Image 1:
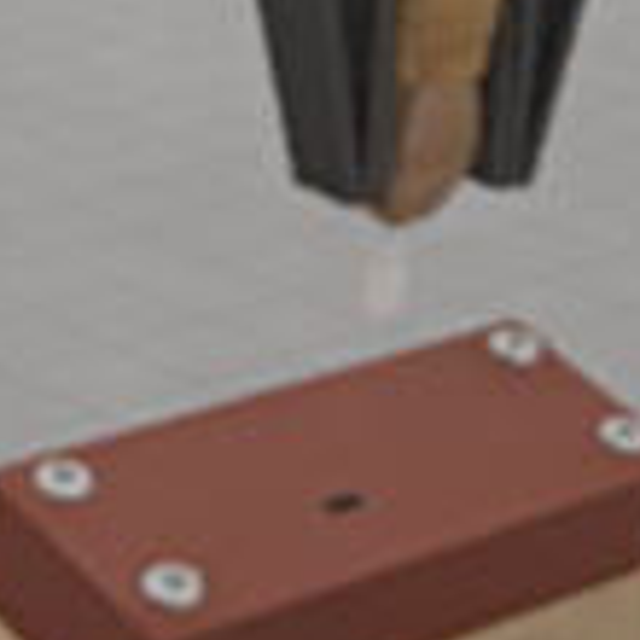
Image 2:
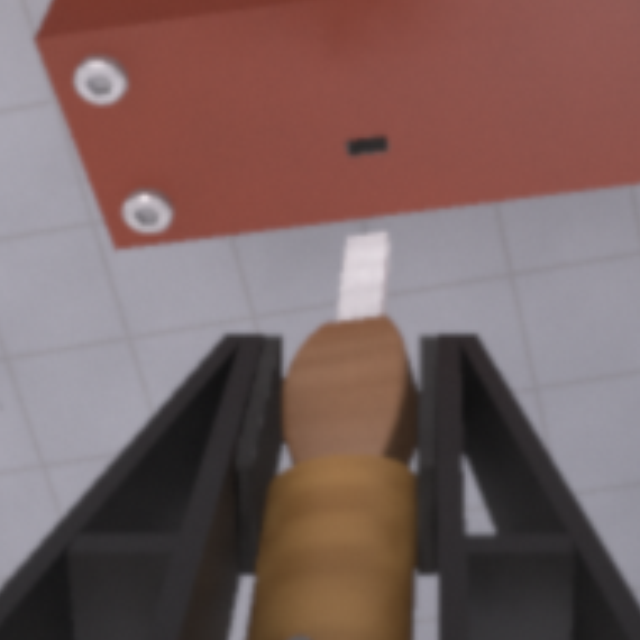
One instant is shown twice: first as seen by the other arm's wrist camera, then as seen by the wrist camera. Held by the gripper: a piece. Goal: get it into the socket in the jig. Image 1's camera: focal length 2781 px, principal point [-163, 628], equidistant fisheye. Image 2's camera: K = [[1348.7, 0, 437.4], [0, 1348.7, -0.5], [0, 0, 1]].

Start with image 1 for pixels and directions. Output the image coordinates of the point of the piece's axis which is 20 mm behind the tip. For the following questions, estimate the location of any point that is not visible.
[415, 139]
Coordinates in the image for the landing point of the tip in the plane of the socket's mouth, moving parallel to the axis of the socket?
[334, 479]
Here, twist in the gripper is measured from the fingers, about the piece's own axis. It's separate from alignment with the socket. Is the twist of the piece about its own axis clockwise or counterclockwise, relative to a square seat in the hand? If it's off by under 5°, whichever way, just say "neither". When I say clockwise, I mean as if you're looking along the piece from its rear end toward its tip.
Counterclockwise
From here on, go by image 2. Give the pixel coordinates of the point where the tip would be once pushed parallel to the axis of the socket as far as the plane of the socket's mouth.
[376, 118]
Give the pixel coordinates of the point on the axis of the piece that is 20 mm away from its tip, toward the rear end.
[351, 408]
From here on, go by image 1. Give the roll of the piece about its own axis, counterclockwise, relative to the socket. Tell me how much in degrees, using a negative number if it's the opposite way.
2
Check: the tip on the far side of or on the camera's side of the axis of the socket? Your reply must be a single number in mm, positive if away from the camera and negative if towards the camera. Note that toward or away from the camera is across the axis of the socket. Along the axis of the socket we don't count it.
3.5
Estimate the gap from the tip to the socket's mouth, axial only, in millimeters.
18.8
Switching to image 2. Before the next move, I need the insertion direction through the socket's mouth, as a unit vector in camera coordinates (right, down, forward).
[0.00, -0.53, 0.85]
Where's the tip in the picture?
[368, 240]
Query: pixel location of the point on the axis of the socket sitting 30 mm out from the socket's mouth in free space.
[352, 360]
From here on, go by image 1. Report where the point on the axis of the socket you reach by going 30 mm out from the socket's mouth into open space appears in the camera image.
[412, 244]
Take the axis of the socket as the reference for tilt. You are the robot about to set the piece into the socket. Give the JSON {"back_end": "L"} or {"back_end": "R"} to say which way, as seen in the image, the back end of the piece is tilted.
{"back_end": "L"}
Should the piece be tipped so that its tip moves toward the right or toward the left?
Its tip should move toward the left.
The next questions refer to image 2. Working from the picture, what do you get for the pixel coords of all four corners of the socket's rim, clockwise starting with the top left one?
[345, 141], [385, 136], [389, 151], [348, 156]
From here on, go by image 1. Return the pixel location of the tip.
[375, 321]
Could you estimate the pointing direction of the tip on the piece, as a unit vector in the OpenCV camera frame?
[-0.08, 0.77, 0.63]
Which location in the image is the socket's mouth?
[343, 503]
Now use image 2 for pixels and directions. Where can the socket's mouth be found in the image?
[367, 146]
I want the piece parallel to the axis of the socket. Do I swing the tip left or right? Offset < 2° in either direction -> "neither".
neither
